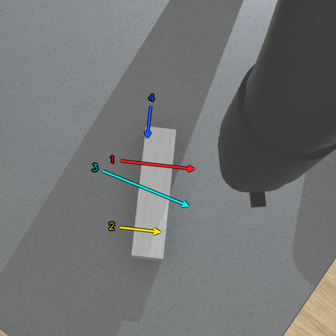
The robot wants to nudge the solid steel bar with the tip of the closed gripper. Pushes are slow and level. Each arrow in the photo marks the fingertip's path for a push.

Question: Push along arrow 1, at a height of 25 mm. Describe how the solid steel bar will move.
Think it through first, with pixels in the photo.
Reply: The push goes from (121, 160) to (193, 169).
In the photo, it goes mostly right.
The center of mass is at (153, 193).
The push's line passes above the center of mass.
Pushing right, above the center of mass, turns it clockwise.
Answer: It slides, and turns clockwise by about 40° (seen from above).
